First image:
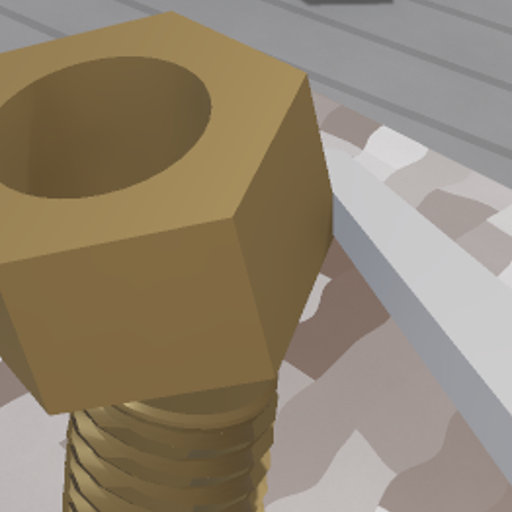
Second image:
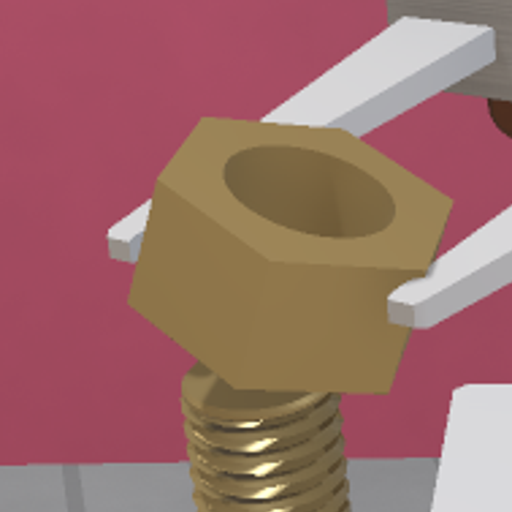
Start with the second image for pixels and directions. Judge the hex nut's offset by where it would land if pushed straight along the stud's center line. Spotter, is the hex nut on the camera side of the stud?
Yes

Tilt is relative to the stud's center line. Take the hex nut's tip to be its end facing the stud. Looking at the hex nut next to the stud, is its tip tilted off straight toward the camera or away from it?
Its tip is tilted off away from the camera.

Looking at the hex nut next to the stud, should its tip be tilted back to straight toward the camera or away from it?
Its tip should be tilted back toward the camera.

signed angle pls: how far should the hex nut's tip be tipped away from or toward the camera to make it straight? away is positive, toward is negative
-8°

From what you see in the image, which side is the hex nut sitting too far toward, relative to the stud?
The right

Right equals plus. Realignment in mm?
-4 mm

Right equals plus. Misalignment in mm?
4 mm

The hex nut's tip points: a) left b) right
a

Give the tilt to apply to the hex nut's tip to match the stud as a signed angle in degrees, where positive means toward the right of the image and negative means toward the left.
+19°

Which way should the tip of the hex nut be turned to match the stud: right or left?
Right
